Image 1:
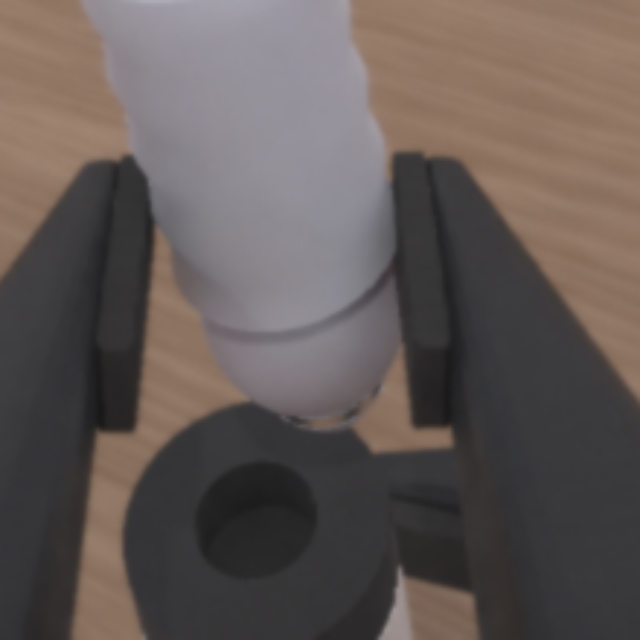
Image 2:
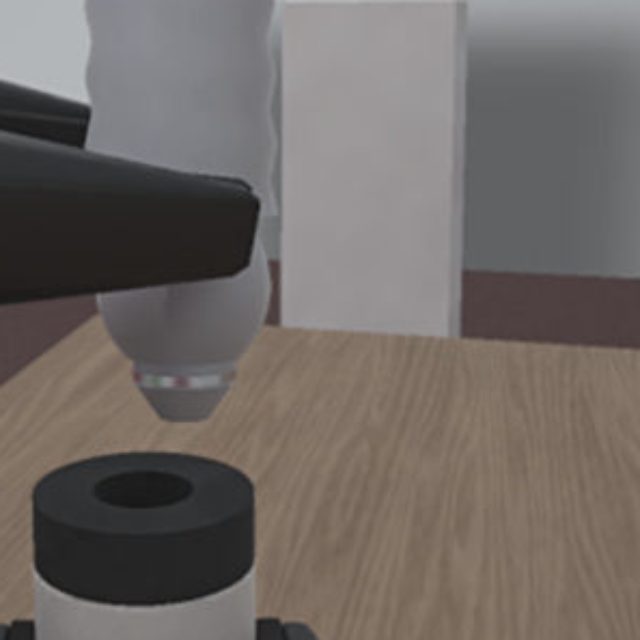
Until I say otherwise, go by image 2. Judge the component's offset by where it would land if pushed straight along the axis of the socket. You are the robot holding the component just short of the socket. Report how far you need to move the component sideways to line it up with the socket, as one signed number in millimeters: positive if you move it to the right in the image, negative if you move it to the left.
-3.9 mm
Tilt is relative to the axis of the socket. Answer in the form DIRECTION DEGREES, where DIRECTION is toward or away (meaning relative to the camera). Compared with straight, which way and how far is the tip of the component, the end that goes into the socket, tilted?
toward 5
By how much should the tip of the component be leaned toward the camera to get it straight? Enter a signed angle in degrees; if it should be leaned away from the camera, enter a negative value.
-5°
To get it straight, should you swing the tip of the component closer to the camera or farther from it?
farther
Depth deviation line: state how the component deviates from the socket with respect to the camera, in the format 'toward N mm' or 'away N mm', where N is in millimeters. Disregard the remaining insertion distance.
toward 6.6 mm
